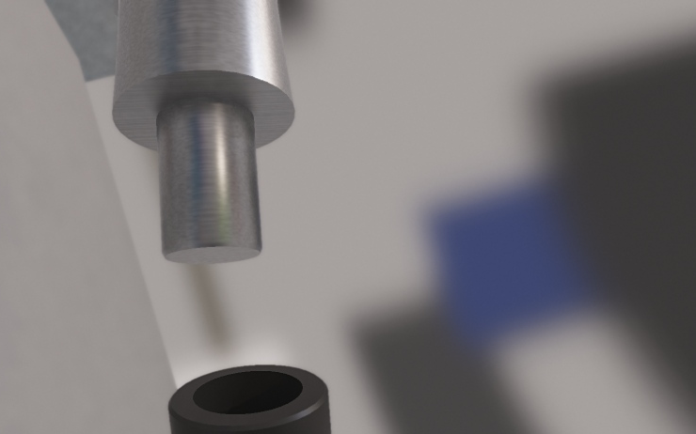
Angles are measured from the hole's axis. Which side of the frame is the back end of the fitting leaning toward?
Right
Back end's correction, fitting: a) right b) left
b
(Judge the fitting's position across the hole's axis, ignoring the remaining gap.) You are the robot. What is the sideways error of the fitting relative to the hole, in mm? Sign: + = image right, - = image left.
-2.5 mm
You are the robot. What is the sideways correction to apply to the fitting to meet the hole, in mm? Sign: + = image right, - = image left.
+2.5 mm
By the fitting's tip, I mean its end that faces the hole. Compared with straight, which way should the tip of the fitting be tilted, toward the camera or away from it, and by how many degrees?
Away from the camera, 15°
